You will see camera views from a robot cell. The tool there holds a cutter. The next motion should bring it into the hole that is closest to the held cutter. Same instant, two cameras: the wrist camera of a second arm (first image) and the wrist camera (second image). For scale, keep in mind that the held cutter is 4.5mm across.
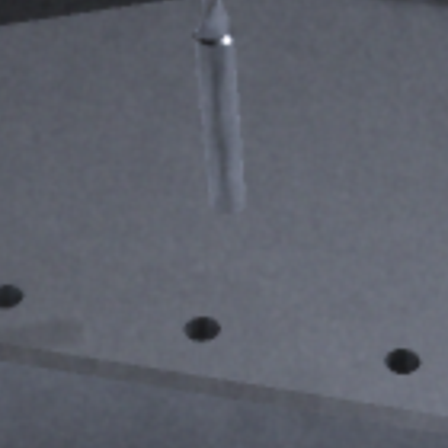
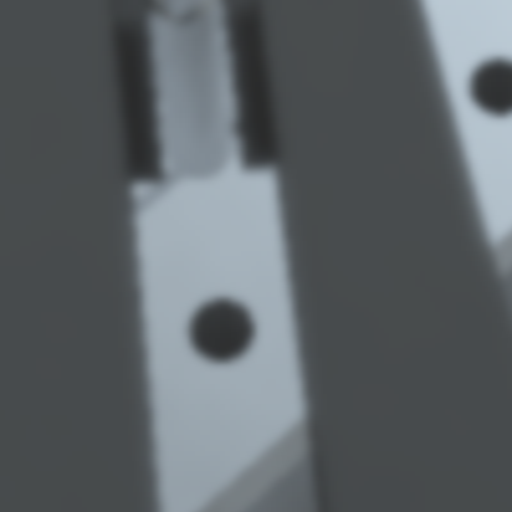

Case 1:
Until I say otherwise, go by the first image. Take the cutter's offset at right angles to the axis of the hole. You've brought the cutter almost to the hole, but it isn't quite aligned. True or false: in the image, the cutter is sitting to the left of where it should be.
False

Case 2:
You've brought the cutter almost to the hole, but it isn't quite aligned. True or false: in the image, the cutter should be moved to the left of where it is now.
True

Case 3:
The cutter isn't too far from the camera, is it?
Yes, it is.

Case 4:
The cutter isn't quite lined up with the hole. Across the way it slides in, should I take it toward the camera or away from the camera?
toward

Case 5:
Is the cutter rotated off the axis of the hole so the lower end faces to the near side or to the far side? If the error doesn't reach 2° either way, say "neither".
neither

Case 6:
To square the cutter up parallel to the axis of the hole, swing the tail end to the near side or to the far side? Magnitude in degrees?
0°
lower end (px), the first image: [227, 206]
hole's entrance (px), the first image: [202, 329]
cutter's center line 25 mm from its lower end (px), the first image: [213, 32]
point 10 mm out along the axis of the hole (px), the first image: [196, 273]
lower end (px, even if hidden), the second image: [199, 151]
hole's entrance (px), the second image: [221, 330]
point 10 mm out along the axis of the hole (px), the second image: [216, 279]
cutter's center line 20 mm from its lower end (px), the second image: [185, 22]
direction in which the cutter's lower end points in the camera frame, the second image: [0.01, 0.56, 0.83]
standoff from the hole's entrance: 17.8 mm
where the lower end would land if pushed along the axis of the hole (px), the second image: [210, 249]
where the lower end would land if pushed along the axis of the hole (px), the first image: [236, 307]
